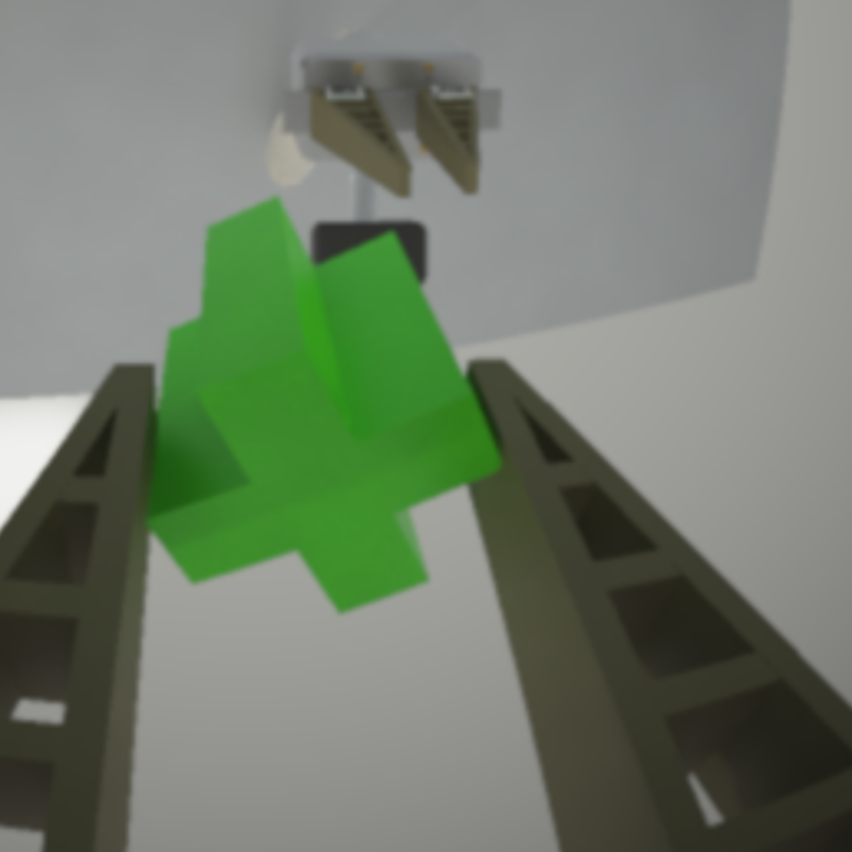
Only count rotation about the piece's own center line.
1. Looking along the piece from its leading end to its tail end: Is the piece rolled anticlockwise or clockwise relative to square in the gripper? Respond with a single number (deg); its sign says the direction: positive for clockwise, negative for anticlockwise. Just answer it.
26
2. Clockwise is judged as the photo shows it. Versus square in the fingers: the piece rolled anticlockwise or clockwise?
Anticlockwise
